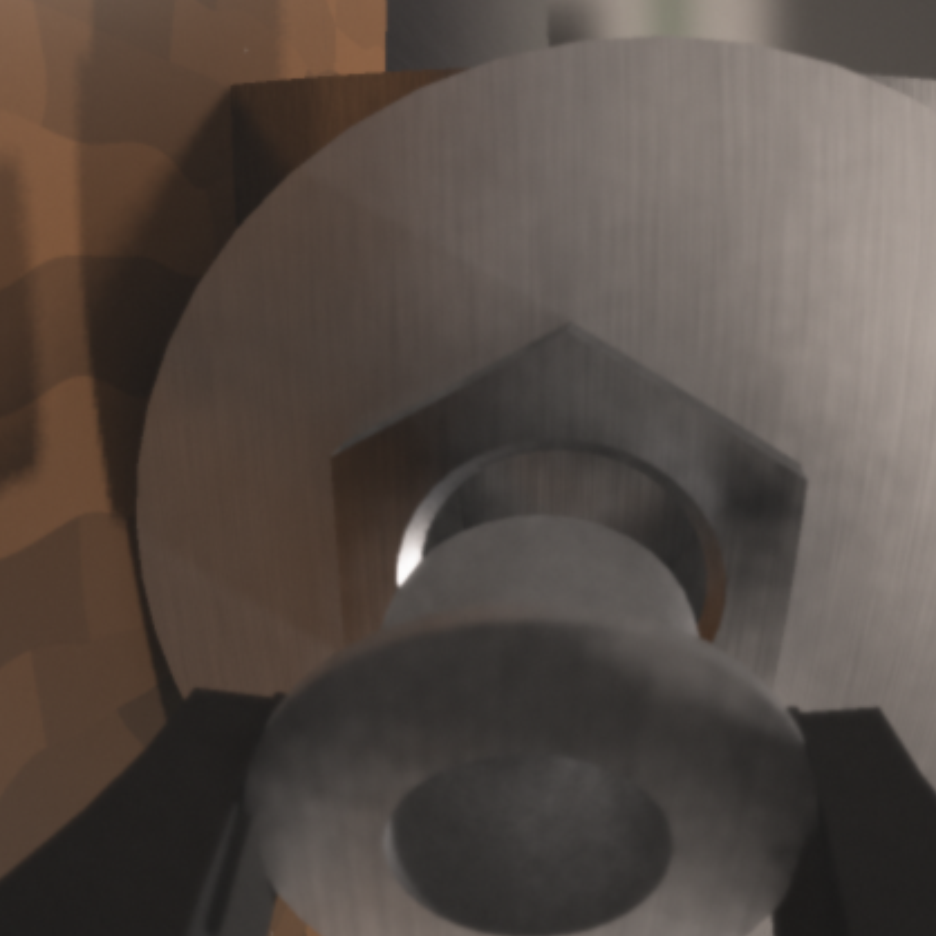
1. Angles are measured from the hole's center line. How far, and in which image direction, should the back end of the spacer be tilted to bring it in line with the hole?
6° to the left
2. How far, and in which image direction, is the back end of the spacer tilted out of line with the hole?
6° to the right
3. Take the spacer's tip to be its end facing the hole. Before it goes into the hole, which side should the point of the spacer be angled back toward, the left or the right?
It should be angled back toward the right.
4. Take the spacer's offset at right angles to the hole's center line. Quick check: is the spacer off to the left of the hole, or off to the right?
It's off to the left.
